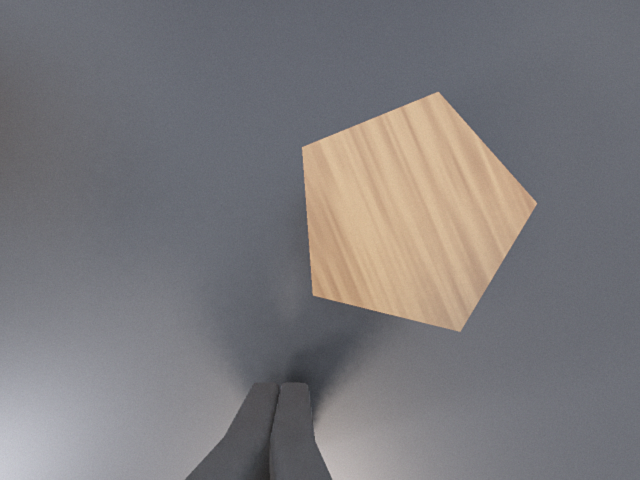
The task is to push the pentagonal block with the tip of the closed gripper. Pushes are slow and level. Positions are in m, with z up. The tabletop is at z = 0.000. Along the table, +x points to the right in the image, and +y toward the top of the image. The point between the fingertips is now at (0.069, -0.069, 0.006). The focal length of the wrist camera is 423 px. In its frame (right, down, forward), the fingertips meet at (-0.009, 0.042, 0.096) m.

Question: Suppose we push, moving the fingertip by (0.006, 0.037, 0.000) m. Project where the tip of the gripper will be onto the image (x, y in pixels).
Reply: (309, 259)

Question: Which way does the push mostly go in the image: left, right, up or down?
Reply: up

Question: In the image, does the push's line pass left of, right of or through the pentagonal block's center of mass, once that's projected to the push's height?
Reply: Left of it

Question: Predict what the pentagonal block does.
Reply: It slides, and turns clockwise by about 30° (seen from above).
